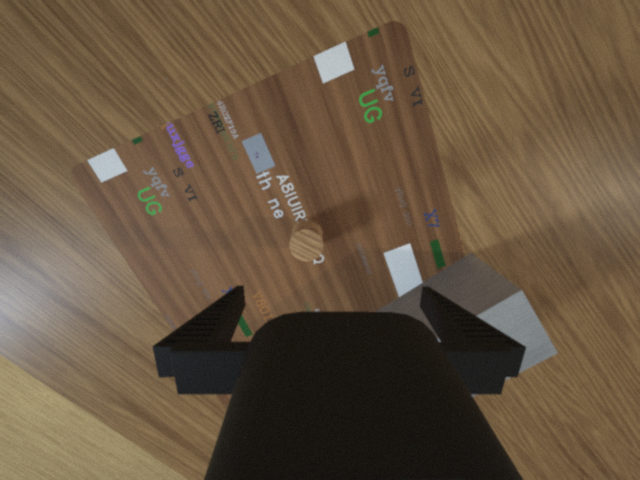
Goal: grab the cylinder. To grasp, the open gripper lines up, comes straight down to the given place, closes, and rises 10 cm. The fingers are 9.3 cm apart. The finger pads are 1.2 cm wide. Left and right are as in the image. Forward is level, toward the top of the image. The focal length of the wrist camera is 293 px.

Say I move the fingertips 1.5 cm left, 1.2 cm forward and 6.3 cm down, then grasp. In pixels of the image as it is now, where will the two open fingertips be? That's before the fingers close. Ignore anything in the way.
[241, 236] and [371, 237]

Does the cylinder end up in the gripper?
Yes

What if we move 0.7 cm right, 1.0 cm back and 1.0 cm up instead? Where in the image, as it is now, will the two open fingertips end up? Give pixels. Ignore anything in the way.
[256, 322] and [439, 323]

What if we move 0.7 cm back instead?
[245, 307] and [419, 308]

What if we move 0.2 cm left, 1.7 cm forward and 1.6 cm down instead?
[245, 254] and [411, 255]

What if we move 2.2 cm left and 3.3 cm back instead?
[210, 347] and [376, 348]

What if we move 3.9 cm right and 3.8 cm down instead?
[318, 265] and [460, 266]

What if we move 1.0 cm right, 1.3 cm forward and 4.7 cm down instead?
[274, 241] and [413, 243]

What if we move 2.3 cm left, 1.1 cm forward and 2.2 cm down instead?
[212, 259] and [371, 260]

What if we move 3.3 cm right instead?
[307, 295] and [482, 296]
